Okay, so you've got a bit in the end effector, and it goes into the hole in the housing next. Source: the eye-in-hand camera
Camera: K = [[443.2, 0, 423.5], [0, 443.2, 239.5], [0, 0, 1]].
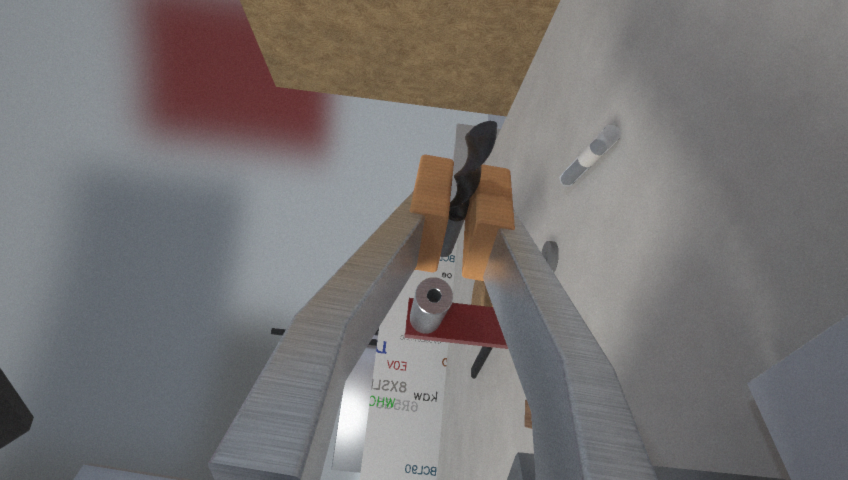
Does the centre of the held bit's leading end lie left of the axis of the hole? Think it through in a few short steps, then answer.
Leading end at (443, 249), hole at (434, 295)
Gap along the axis ≈ 71.8 mm
Pushed straight in, it lands at (427, 295)
Its miss has a component of 6.3 px left
Scale that way ≈ 1.81 px/mm
Offset = 6.3 / 1.81 = 3.5 mm
So: yes
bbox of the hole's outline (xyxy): [427, 288, 441, 302]
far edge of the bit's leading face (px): (445, 242)
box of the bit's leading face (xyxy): [435, 242, 450, 256]
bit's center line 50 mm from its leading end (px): (463, 189)
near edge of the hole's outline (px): (431, 302)
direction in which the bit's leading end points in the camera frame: [-0.08, 0.37, 0.92]
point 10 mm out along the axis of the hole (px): (436, 290)
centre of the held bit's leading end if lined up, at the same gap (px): (452, 249)
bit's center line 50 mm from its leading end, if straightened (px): (463, 189)
